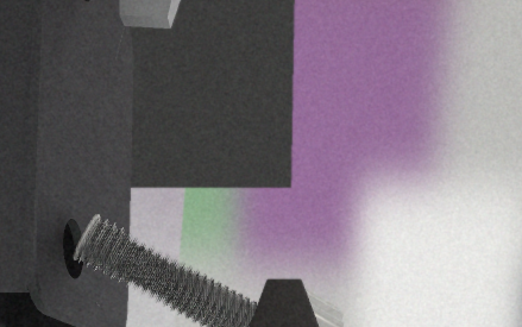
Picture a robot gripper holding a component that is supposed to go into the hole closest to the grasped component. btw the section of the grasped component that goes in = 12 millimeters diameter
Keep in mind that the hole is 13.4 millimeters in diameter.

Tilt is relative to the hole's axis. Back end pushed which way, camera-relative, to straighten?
Toward the camera.
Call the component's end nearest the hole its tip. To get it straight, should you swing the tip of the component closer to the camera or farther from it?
farther
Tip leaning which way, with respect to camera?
Toward the camera.
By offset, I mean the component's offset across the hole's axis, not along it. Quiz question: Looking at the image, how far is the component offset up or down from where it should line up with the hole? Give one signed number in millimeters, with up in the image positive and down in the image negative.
+2.9 mm
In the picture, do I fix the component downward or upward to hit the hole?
Fix it downward in the picture.
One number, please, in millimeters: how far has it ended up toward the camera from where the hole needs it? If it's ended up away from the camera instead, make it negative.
+1.3 mm
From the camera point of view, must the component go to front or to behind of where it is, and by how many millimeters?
To behind, 1.3 mm
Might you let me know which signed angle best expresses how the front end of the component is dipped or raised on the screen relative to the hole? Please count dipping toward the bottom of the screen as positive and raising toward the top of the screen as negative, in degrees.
-30°
